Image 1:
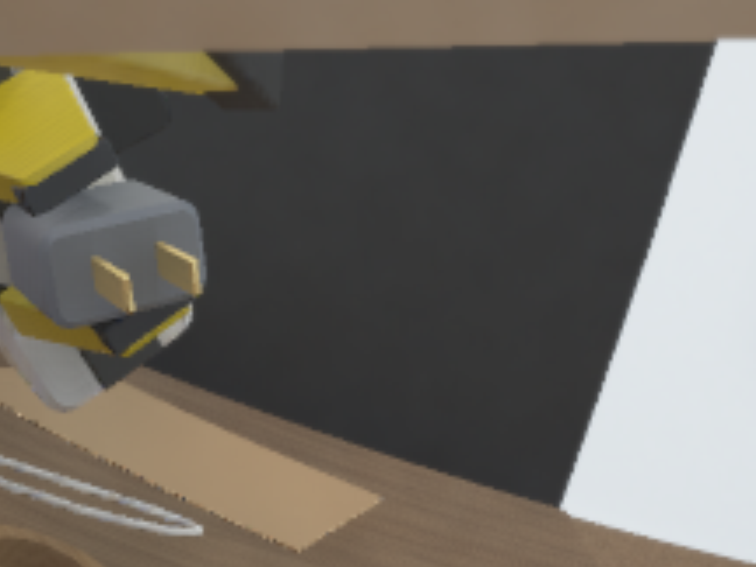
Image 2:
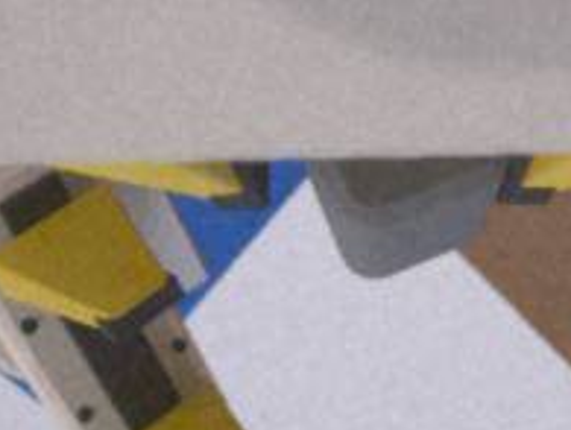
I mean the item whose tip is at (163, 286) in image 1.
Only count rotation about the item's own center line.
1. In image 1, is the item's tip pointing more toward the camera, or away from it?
toward
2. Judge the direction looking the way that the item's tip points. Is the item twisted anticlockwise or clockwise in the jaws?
anticlockwise
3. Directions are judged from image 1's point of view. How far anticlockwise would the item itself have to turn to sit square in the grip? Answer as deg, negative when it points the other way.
+21
